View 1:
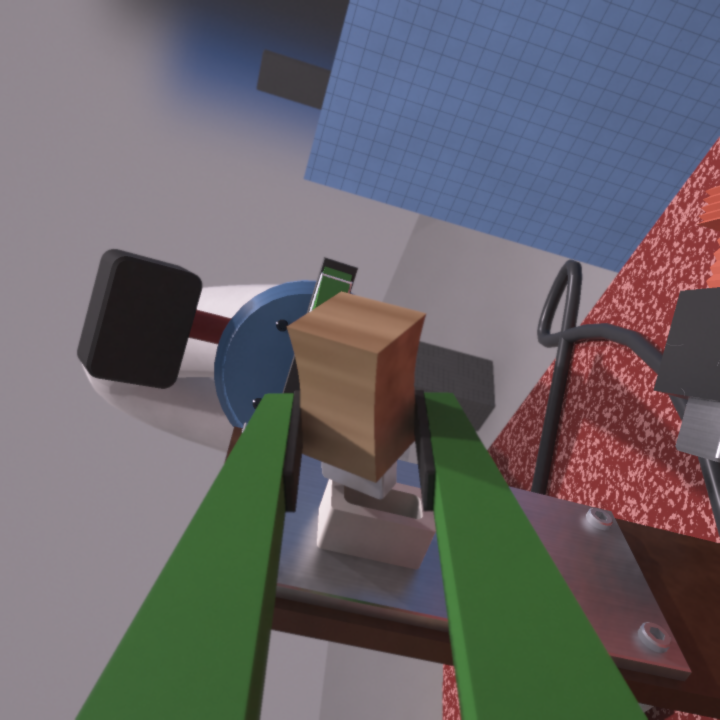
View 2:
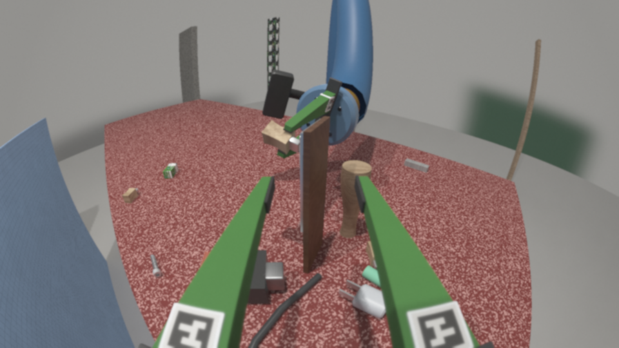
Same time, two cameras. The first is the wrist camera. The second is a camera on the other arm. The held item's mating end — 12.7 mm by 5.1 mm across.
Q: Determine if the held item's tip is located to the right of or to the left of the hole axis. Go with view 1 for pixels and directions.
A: left
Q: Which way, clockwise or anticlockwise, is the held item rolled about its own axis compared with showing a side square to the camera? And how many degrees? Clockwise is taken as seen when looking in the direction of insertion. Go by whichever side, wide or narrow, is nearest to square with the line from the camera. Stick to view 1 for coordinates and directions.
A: 32° clockwise
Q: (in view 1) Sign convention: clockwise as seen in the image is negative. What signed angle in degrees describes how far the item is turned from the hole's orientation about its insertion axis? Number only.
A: -32
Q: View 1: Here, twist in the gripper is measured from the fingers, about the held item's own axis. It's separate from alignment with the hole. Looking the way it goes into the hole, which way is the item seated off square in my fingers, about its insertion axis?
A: Clockwise
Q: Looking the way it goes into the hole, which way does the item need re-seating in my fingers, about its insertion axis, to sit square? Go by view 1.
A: Counterclockwise
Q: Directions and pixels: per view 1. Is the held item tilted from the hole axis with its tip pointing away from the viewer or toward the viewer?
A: away
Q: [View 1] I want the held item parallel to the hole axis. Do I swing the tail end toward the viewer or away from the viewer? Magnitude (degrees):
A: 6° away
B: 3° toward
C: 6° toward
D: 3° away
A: A
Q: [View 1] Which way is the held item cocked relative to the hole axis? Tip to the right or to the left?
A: right
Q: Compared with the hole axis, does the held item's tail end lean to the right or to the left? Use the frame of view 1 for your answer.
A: left
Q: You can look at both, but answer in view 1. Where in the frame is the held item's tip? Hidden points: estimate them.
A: (358, 480)
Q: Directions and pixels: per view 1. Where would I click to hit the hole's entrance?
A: (383, 498)
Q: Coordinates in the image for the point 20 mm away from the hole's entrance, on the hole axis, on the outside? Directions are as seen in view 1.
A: (419, 406)
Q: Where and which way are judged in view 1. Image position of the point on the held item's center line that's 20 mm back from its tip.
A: (358, 383)
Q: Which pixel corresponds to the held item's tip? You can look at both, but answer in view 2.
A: (299, 146)
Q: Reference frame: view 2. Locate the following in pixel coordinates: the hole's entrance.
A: (302, 153)
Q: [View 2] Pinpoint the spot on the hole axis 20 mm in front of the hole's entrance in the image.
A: (280, 149)
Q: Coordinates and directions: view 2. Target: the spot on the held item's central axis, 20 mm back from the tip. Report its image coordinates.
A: (278, 137)
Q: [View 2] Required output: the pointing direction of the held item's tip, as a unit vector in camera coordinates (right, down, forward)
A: [0.88, 0.44, -0.17]
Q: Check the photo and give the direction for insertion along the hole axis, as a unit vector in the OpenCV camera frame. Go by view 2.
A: [0.95, 0.17, -0.28]
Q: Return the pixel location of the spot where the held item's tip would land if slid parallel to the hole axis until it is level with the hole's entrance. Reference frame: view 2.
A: (302, 147)
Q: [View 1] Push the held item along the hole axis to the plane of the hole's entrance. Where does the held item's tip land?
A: (354, 491)
